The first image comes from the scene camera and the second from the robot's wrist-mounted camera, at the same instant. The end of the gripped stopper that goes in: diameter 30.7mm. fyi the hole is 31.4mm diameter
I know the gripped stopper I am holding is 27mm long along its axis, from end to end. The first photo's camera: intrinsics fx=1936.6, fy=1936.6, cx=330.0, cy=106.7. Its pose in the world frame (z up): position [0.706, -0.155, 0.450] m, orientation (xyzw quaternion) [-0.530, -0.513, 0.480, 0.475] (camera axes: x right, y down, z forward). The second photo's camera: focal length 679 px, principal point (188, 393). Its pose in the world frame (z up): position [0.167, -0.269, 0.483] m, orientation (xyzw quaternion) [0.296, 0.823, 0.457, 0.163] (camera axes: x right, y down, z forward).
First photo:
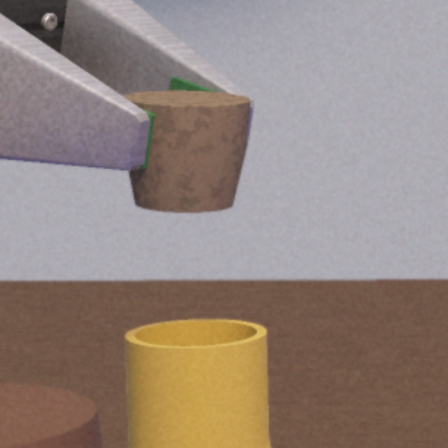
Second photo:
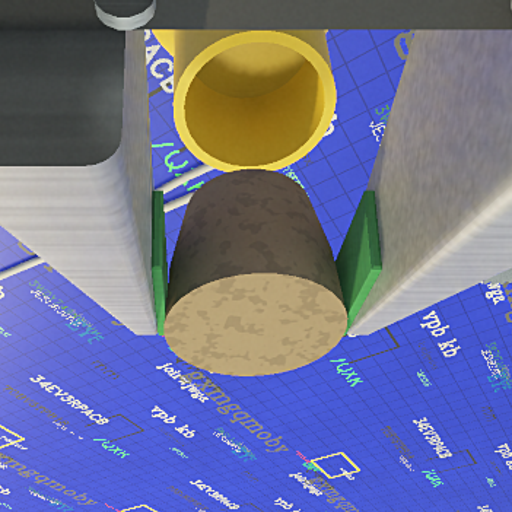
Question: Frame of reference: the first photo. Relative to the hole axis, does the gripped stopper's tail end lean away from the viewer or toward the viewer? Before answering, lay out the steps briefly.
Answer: If it were straight, the gripped stopper would be seen about 82° from end-on
It's seen about 80° from end-on
Its tail end leans 82 - 80 = 2° toward the viewer, so its leading end points away from the viewer
So: toward
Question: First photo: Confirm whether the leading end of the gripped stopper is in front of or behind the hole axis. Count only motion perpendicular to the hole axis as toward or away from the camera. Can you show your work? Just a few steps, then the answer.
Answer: The first photo: leading end at (184, 204), hole at (196, 333)
The second photo: leading end at (247, 216), hole at (254, 109)
Let g be the gap along the axis, d the offset away from the first photo's camera, and s the offset to the right in the first photo
s ≈ -2.1 mm
In the first photo it looks 32.6 mm out along the axis: 0.98 g + 0.2 d = 32.6
In the second photo it looks -3.0 mm across the axis (right is positive): 0.83 d + 0.56 s = -3.0
Solving: g = 33.7 mm, d = -2.2 mm
So: in front
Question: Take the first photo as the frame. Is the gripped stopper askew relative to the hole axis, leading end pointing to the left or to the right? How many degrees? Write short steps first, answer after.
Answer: Leading end at (184, 204)
20 mm back along its center line: (185, 125)
If it were straight, that would be at (181, 125)
The difference has a component of 3.7 px to the right
At about 3.97 px/mm, that's 3.7 / 3.97 = 0.9 mm
Its tail end leans asin(0.9 / 20) = 3° that way, so its leading end points to the left
So: left, 3°
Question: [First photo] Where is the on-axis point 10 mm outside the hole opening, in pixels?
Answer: (195, 294)
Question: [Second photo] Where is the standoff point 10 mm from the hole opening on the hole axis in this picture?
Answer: (256, 138)
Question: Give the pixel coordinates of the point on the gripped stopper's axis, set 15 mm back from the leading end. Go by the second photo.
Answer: (251, 277)
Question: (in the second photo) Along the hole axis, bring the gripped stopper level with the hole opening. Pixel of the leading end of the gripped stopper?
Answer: (240, 109)
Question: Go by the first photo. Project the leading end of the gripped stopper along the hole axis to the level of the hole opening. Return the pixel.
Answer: (187, 335)
